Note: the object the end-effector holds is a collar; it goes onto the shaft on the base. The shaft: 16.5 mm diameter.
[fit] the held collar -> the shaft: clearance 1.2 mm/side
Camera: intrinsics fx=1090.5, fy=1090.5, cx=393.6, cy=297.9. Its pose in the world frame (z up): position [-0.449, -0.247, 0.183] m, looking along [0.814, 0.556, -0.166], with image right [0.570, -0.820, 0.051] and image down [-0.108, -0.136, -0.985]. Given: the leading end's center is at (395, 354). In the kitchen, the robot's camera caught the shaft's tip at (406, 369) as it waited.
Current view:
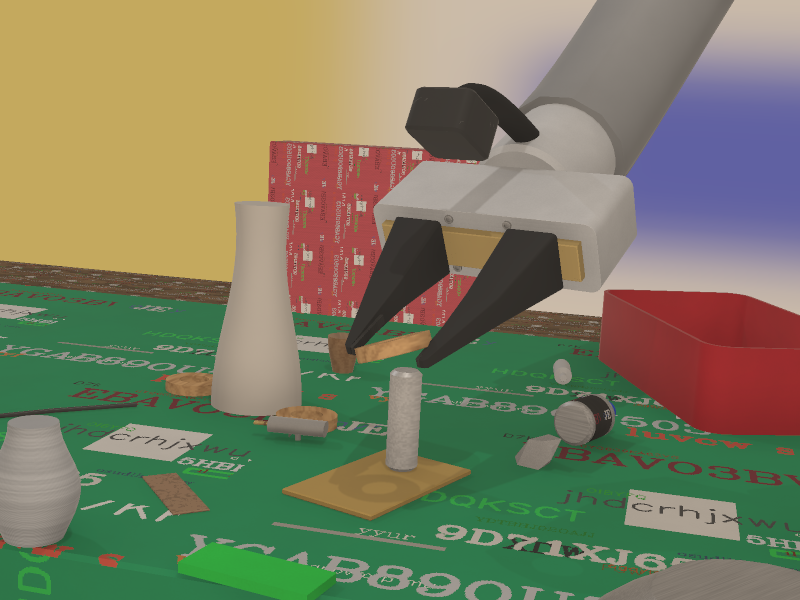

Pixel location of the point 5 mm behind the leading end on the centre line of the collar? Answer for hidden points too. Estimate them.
(393, 343)
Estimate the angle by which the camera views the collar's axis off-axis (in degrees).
87
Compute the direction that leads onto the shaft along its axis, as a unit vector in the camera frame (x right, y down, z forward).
[-0.05, 0.98, 0.17]
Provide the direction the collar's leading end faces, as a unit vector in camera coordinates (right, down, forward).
[0.24, 0.97, 0.00]
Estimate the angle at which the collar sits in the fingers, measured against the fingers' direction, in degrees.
66
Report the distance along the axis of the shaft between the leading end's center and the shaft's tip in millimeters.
17 mm
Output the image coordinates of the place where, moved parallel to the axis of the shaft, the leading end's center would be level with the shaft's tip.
(393, 390)
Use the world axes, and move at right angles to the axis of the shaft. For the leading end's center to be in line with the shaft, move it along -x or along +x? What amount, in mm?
39 mm +x
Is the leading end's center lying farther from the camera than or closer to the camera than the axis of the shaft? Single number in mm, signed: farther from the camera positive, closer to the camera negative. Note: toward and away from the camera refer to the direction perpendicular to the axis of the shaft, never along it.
-43
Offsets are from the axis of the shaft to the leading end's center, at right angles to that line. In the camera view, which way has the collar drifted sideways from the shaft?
To the left
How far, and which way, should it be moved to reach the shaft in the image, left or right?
6 mm right
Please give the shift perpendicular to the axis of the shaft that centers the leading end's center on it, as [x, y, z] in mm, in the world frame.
[39.0, 19.2, 0.0]
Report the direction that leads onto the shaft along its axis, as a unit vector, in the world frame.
[0.00, 0.00, -1.00]
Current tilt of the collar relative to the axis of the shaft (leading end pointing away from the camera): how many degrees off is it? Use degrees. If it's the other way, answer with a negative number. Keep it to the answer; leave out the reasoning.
-9
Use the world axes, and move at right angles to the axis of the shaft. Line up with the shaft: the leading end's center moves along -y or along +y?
+y
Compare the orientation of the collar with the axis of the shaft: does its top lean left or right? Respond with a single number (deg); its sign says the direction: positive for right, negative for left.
-17
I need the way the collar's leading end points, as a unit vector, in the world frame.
[0.03, -0.33, -0.94]
